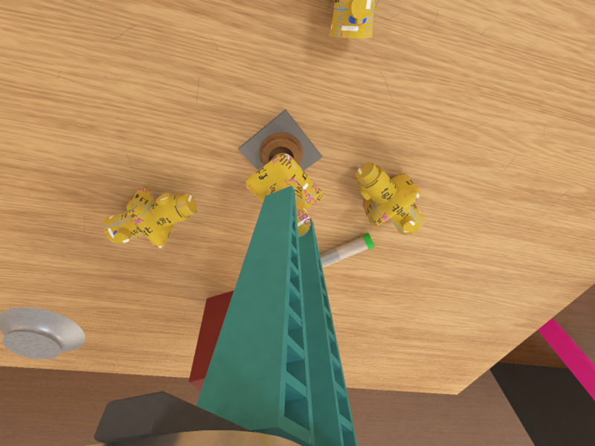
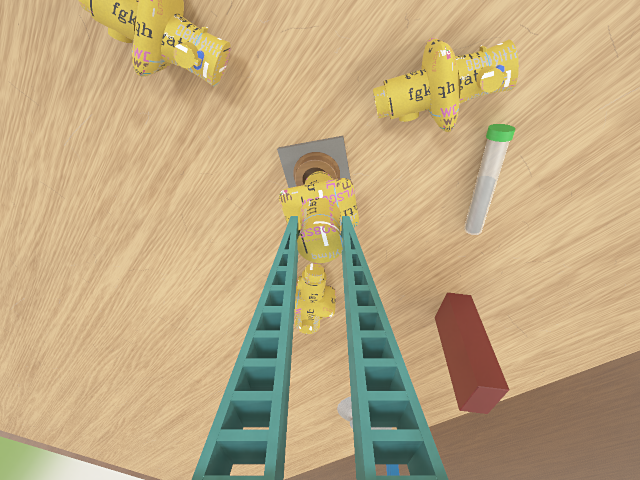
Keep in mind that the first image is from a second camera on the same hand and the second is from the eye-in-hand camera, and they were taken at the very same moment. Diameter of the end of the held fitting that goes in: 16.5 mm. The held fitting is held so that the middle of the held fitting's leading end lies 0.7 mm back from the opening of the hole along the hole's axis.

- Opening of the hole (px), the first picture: [281, 158]
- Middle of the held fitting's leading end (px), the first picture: [282, 162]
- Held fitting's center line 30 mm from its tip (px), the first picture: [284, 185]
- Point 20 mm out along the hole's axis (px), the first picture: [282, 171]
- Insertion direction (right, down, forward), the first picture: [-0.05, -0.60, 0.80]
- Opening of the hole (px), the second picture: [315, 180]
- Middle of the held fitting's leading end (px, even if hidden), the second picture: [320, 181]
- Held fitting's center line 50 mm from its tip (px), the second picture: [320, 223]
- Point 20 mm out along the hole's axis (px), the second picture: [313, 194]
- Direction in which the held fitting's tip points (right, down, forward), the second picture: [0.00, -0.61, 0.79]
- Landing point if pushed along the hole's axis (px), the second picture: [320, 181]
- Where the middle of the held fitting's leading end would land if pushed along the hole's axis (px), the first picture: [282, 162]
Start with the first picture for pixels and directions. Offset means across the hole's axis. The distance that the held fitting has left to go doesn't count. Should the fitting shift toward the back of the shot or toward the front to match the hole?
Toward the front
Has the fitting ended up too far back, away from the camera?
Yes
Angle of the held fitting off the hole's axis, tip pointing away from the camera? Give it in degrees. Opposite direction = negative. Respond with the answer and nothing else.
-4
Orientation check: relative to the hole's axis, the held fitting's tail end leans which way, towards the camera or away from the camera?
Away
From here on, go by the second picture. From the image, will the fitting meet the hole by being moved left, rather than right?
Yes
